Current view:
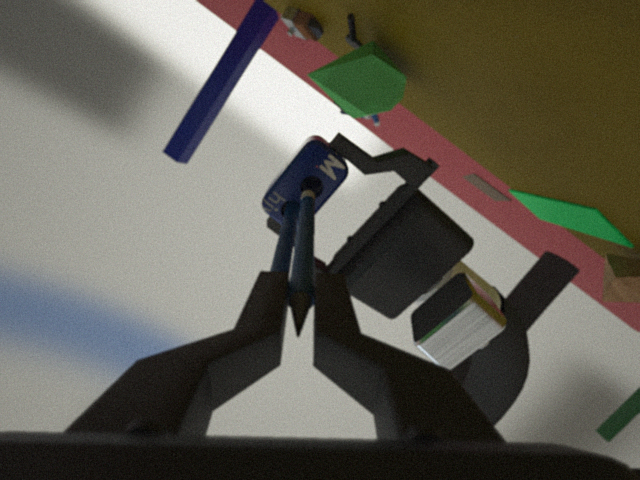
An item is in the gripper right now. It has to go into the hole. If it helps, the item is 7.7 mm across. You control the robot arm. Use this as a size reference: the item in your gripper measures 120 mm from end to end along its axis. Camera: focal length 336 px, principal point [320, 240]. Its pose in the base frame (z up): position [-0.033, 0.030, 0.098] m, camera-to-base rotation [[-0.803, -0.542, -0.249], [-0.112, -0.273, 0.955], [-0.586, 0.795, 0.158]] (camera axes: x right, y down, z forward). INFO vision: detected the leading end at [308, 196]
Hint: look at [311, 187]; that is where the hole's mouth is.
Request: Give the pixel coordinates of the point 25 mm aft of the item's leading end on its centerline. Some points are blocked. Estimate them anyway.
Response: [307, 210]
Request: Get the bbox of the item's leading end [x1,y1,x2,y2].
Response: [303, 191, 313, 201]
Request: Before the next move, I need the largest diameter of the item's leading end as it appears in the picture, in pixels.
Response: 10
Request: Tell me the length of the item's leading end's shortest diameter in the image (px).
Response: 10
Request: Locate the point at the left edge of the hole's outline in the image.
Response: [300, 186]
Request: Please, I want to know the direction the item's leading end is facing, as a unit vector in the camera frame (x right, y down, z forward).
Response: [-0.01, -0.40, 0.91]
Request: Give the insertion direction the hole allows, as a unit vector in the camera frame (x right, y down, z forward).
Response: [-0.01, -0.40, 0.91]
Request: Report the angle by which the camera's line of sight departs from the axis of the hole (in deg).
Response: 15
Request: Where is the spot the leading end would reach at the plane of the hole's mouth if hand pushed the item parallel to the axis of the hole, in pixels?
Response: [308, 195]
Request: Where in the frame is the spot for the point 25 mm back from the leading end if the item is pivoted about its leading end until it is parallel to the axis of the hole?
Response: [307, 210]
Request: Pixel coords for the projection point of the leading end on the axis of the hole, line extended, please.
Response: [311, 187]
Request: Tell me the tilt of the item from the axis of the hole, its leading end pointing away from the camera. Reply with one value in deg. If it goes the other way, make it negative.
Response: 0
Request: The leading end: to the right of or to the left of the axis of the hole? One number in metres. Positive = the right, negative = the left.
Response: -0.0018
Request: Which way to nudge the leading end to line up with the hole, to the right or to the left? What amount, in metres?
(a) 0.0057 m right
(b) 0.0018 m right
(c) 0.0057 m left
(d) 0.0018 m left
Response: b
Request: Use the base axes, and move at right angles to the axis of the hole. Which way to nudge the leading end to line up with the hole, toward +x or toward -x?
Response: +x
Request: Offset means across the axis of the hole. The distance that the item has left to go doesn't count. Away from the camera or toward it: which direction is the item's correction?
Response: Toward the camera.
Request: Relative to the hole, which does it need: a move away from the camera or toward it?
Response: toward
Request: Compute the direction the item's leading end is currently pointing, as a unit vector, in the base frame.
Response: [0.00, 0.99, -0.17]
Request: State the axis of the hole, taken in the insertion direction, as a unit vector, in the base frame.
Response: [0.00, 0.99, -0.17]
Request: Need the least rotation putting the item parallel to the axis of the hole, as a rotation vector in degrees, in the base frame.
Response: [0, 0, 0]
